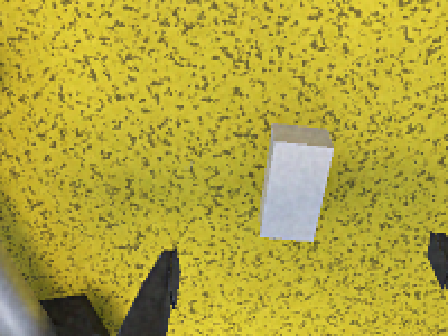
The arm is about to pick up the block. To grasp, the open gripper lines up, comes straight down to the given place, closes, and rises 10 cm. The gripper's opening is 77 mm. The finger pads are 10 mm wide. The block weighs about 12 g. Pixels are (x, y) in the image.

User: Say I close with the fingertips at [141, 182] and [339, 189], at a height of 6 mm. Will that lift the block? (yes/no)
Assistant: yes
